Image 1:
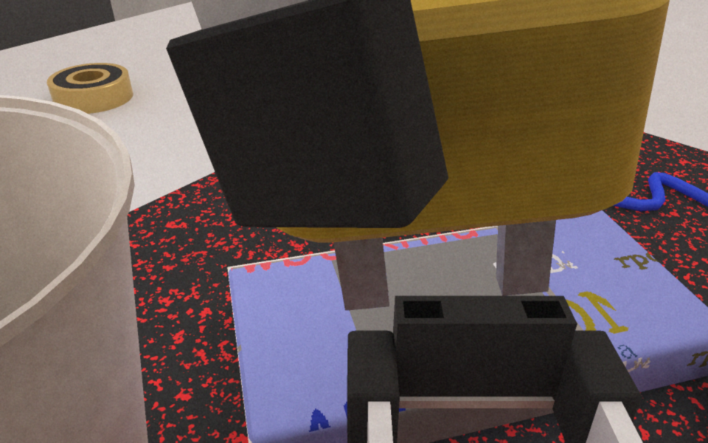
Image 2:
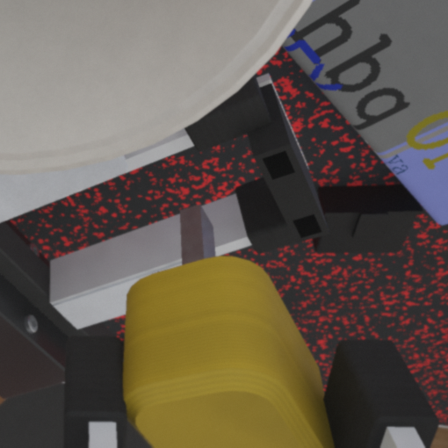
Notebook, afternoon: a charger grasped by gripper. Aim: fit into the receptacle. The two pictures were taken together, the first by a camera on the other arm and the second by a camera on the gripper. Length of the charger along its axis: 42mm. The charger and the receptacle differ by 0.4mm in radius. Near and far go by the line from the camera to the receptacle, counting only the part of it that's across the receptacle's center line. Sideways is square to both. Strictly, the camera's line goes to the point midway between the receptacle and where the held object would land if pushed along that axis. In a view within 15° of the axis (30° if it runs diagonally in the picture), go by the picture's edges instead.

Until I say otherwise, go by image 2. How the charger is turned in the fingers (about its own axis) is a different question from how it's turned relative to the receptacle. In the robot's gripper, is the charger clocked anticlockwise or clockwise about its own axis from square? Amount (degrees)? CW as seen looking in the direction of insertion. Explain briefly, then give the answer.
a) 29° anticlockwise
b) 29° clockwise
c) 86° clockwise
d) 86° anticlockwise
Across its leading end, its midline runs from (208, 256) to (228, 250)
Square in the fingers, that would run from (208, 252) to (228, 253)
So it's rolled about 29° anticlockwise
So: a
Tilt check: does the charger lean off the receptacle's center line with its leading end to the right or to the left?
right
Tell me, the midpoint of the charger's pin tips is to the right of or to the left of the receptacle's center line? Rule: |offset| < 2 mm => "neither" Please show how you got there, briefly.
Leading end at (218, 253), receptacle at (293, 197)
Gap along the axis ≈ 16.8 mm
Pushed straight in, it lands at (207, 190)
Its miss has a component of 82.6 px to the left
Scale that way ≈ 4.84 px/mm
Offset = 82.6 / 4.84 = 17.1 mm
So: left
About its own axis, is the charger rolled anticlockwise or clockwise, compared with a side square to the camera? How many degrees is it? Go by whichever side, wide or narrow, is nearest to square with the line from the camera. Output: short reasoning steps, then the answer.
Across its leading end, its midline runs from (208, 256) to (228, 250)
Square to the camera, that would run from (207, 253) to (228, 252)
So it's rolled about 18° anticlockwise
So: anticlockwise, 18°
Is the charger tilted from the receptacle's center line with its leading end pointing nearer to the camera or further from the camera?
further
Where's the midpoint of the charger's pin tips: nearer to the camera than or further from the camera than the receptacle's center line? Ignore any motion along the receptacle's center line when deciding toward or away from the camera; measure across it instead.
nearer
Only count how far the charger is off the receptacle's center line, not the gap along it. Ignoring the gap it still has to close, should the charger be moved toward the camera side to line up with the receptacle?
No
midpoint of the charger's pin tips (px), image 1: (443, 294)
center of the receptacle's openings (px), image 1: (483, 309)
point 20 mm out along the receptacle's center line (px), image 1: (498, 217)
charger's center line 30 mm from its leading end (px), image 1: (437, 95)
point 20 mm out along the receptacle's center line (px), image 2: (316, 273)
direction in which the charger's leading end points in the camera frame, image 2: [0.11, -0.66, 0.74]
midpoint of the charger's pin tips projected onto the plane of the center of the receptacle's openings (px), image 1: (434, 375)
